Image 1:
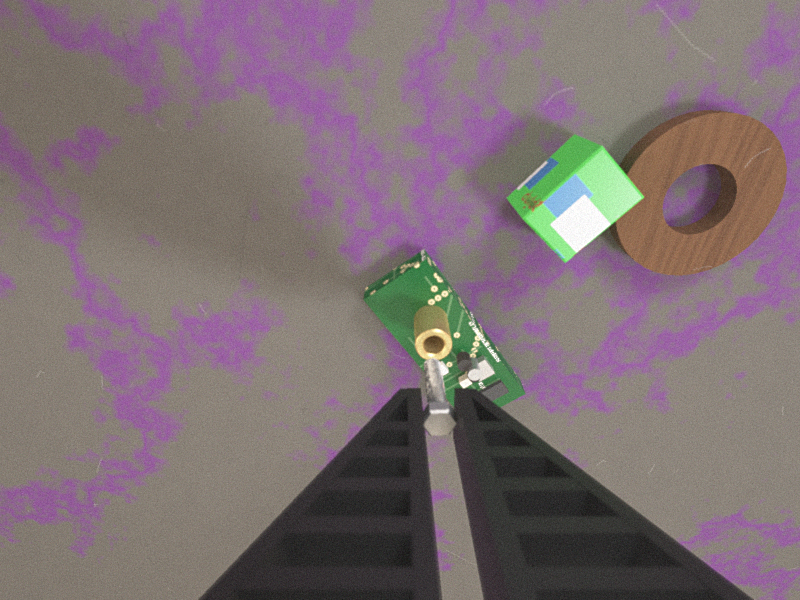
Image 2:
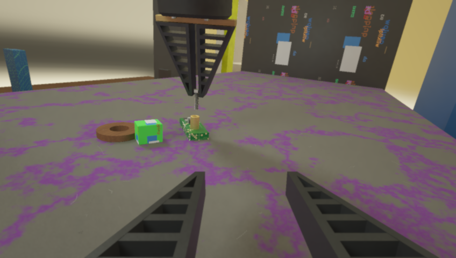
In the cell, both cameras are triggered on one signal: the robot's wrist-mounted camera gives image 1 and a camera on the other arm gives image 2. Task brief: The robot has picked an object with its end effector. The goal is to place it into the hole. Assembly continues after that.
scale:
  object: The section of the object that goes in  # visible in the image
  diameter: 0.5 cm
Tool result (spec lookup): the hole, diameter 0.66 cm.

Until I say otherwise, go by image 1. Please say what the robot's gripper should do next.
Move the object 1.1 mm to the right and 0.7 mm nearer to the camera. Then push it straight in.
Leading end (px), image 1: [432, 365]
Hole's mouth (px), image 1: [433, 346]
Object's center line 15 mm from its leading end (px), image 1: [436, 398]
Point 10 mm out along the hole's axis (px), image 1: [436, 365]
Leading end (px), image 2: [196, 109]
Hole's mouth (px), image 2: [195, 116]
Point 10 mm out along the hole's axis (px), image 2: [195, 108]
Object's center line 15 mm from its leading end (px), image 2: [196, 97]
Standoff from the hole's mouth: 8.6 mm
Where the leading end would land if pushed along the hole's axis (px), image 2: [196, 116]
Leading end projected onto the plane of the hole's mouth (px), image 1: [430, 348]
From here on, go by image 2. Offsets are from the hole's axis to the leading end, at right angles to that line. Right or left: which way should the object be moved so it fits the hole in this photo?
left
